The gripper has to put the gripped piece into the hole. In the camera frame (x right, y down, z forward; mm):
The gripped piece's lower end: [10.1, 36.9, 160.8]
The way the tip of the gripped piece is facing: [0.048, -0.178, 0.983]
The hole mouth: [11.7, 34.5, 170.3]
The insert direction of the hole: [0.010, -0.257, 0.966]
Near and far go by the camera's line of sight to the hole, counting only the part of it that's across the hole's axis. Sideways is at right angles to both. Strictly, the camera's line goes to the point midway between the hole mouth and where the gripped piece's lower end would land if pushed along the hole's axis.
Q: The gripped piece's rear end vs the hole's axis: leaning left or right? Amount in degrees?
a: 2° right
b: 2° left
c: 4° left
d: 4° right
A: b
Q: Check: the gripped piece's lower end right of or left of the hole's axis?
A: left
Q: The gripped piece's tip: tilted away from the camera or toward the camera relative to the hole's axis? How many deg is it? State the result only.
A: 5° away
